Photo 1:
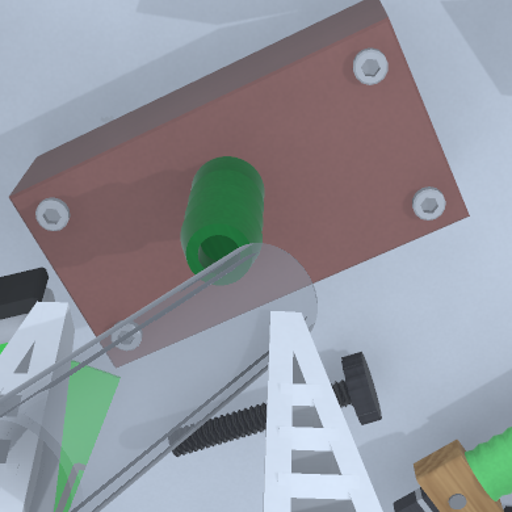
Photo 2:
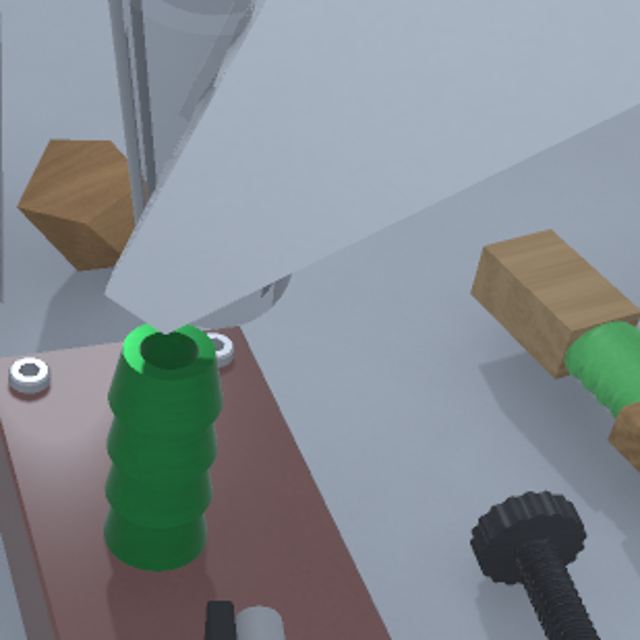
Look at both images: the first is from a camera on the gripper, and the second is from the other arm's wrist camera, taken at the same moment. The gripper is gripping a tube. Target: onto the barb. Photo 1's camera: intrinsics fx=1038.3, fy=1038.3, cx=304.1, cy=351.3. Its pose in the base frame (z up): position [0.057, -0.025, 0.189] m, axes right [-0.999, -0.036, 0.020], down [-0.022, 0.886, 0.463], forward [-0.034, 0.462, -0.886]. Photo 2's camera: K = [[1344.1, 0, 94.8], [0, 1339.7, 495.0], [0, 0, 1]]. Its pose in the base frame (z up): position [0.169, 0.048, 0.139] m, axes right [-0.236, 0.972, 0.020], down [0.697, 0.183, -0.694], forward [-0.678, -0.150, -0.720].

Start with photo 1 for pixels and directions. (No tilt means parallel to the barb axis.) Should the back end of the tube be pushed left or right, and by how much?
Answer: Right, 29.1°
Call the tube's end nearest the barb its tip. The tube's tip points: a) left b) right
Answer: b
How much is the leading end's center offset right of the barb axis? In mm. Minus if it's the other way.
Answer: +7
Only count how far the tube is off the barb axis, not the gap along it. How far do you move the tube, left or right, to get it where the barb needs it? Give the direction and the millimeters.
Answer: 7 mm left
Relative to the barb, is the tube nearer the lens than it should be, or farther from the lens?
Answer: Farther
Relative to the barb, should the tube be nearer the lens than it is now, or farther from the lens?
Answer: Nearer
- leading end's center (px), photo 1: (268, 295)
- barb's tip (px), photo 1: (219, 255)
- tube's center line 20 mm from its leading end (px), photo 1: (188, 354)
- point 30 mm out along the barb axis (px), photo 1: (205, 352)
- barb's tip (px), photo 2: (169, 349)
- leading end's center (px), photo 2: (216, 258)
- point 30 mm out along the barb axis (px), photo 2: (189, 81)
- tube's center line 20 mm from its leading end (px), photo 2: (217, 160)
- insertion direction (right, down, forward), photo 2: [-0.02, 0.69, 0.72]
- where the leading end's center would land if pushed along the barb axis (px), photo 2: (211, 312)
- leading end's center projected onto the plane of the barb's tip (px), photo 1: (269, 275)
